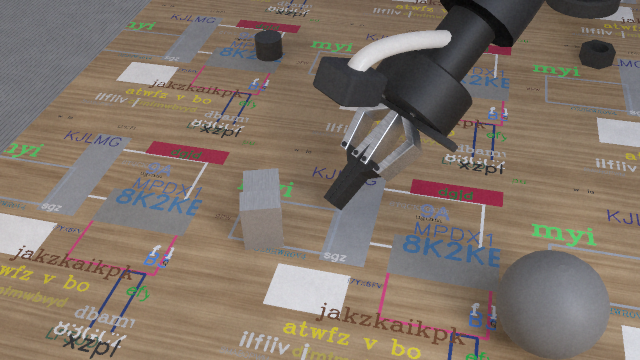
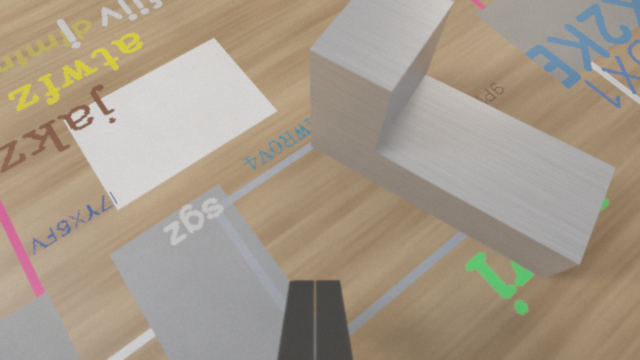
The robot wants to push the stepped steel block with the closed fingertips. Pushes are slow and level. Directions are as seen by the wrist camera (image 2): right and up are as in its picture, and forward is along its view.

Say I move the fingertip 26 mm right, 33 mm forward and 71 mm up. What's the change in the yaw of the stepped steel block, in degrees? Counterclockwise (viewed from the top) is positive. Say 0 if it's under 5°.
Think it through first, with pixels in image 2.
The push goes from [314, 306] to [398, 49].
In image 2, it goes mostly up.
The center of mass is at [430, 131].
The push's line passes left of the center of mass.
Pushing up, left of the center of mass, turns it clockwise.
Answer: -55
